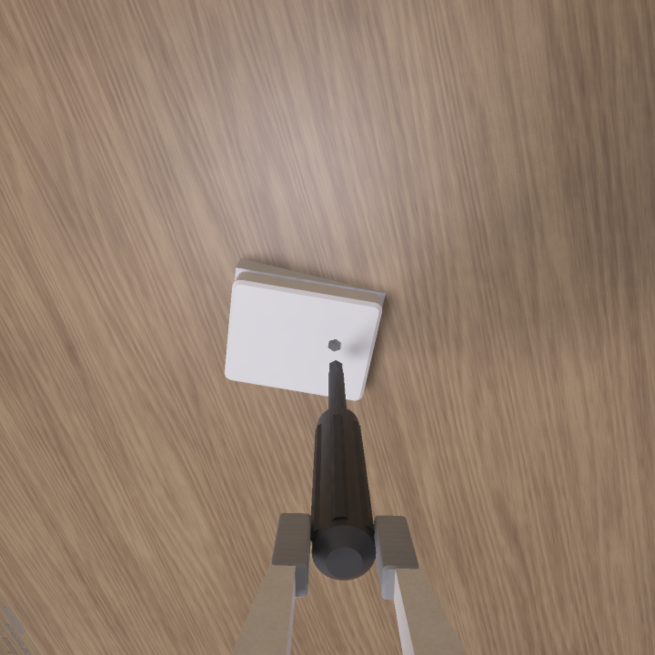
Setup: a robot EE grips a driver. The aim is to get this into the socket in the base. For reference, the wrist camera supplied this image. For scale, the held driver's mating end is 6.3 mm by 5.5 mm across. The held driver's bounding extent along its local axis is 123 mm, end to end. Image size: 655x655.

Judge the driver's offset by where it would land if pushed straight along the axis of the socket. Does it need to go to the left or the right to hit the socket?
left
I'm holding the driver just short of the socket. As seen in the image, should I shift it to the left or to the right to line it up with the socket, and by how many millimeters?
To the left, 1.2 mm
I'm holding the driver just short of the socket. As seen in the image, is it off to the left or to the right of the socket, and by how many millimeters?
To the right, 1.2 mm
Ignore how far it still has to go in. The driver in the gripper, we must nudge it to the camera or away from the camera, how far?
To the camera, 3.6 mm.
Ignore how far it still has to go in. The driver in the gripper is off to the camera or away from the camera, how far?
Away from the camera, 3.6 mm.
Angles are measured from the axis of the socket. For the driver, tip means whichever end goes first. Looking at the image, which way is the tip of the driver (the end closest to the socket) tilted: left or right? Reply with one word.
left
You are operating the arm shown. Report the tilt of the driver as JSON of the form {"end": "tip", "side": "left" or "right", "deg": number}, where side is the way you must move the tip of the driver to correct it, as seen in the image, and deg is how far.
{"end": "tip", "side": "right", "deg": 2}
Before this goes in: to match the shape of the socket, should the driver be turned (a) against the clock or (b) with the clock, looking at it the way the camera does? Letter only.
b
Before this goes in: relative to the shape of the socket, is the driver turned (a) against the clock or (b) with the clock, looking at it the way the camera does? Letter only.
a
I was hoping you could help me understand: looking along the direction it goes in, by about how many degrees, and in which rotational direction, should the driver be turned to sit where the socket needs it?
8° clockwise
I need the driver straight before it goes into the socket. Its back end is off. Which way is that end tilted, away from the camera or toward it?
Toward the camera.
